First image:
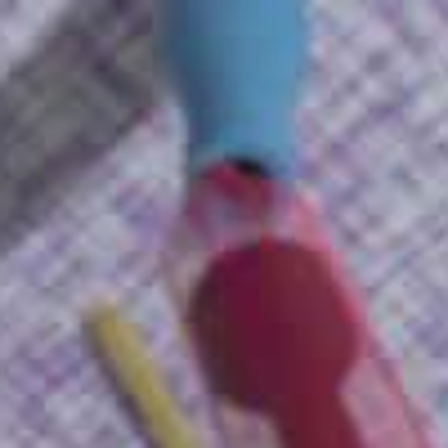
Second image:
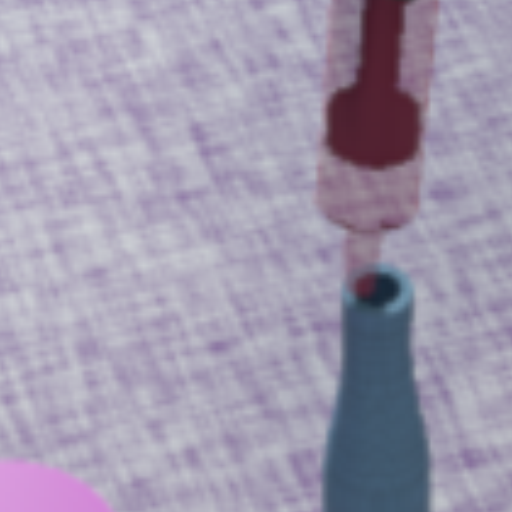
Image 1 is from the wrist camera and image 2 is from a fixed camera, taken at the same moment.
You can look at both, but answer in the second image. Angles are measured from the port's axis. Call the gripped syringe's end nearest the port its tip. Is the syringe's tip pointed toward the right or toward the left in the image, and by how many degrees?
Toward the left, 4°
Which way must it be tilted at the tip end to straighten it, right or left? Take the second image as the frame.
right
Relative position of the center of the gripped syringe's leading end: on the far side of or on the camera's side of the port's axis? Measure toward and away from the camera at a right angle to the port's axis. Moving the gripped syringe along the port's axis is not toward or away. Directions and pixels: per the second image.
camera's side
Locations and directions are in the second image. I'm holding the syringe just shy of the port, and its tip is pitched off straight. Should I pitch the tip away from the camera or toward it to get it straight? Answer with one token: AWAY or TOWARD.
AWAY
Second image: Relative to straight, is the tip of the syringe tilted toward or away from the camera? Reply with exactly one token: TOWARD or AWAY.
TOWARD
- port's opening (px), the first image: x=239, y=190
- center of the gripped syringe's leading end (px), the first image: x=214, y=181
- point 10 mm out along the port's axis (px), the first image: x=240, y=236
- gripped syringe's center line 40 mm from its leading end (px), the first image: x=300, y=394
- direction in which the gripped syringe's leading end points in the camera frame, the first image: [-0.25, -0.57, 0.79]
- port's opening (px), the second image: x=377, y=289
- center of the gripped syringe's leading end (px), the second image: x=359, y=285
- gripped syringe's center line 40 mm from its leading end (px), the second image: x=379, y=62
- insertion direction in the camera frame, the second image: [0.07, 0.75, 0.66]
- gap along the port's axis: 2.2 mm
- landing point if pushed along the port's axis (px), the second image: x=359, y=296
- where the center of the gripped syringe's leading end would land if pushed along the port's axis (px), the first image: x=214, y=172
